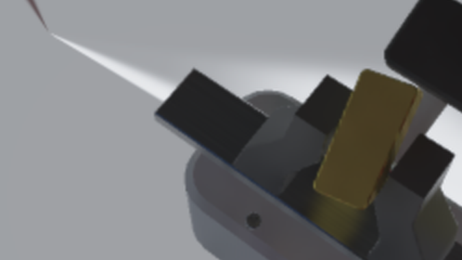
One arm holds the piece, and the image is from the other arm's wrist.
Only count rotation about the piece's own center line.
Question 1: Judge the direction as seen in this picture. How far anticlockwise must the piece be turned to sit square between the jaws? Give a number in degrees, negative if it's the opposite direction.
-11
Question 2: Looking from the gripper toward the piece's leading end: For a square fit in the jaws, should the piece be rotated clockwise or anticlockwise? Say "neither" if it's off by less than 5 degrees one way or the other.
anticlockwise
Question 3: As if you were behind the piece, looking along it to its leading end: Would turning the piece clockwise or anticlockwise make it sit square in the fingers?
anticlockwise
